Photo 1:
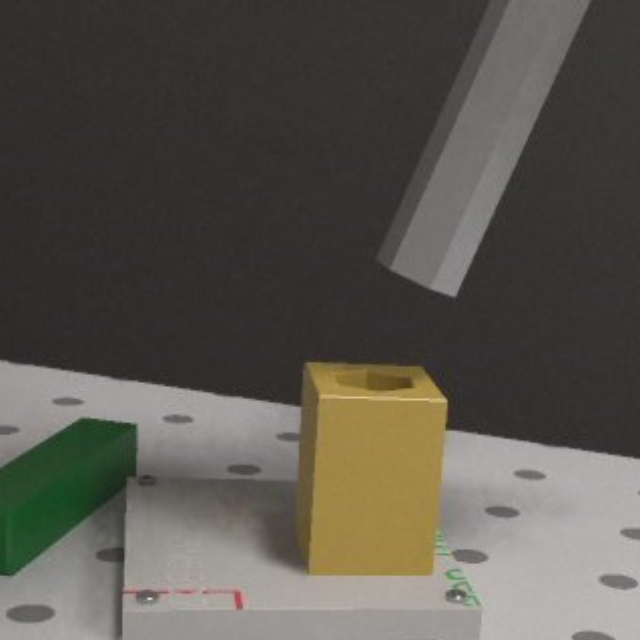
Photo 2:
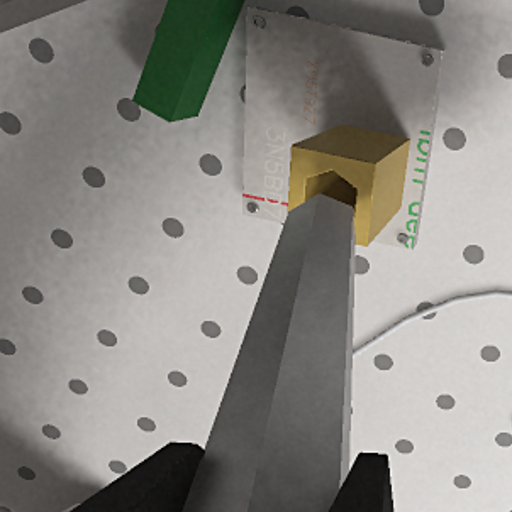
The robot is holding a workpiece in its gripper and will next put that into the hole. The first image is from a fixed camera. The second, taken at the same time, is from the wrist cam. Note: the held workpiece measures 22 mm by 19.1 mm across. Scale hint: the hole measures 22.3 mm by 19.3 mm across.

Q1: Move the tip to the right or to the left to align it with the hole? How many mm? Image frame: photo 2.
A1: 9.2 mm left
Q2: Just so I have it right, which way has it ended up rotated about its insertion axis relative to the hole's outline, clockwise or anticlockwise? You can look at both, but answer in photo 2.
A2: Anticlockwise
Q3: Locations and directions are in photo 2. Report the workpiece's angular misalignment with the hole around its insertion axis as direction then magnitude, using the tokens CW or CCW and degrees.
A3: CCW 10
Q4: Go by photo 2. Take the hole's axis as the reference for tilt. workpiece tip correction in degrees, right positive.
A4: 20
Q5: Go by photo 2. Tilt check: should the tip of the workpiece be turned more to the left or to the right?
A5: right
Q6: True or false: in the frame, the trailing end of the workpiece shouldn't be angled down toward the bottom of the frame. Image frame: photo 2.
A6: True
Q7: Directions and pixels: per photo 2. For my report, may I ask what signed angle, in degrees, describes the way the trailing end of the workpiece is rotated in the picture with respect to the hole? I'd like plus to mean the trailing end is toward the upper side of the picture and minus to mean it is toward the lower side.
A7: -4°
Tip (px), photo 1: (415, 278)
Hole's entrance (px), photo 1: (373, 380)
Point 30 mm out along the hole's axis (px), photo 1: (381, 262)
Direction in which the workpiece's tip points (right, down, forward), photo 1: [-0.42, 0.89, 0.18]
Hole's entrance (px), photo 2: (329, 197)
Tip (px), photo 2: (323, 224)
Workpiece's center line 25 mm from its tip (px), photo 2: (316, 260)
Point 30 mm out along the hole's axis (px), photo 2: (289, 227)
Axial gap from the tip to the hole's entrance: 26.3 mm
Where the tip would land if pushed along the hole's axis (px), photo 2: (354, 199)
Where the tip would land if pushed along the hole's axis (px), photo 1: (407, 380)
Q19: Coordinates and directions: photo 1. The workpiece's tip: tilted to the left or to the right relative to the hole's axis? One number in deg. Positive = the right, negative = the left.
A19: -20
